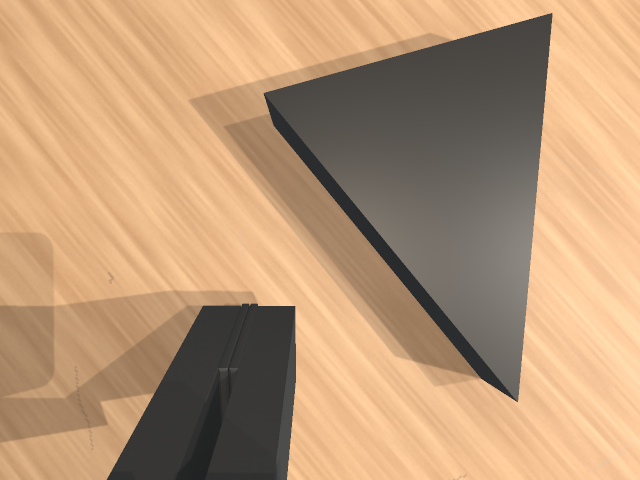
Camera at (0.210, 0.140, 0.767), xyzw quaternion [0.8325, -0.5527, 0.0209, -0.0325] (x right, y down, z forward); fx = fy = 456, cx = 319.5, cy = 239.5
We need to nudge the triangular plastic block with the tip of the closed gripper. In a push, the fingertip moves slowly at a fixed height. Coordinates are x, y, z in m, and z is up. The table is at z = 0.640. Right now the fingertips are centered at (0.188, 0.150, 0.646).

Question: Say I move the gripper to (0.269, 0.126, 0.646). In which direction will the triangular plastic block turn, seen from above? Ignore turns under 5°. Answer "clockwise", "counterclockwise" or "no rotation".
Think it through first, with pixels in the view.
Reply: The push goes from (251, 340) to (450, 96).
In the view, it goes mostly up.
The center of mass is at (431, 175). Projected to the push's height, it's at (426, 180).
The push's line passes left of the center of mass.
Pushing up, left of the center of mass, turns it clockwise.
Answer: clockwise

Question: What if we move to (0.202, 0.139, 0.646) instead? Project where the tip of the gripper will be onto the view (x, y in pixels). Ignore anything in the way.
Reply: (310, 304)

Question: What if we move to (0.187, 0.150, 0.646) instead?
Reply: (250, 343)
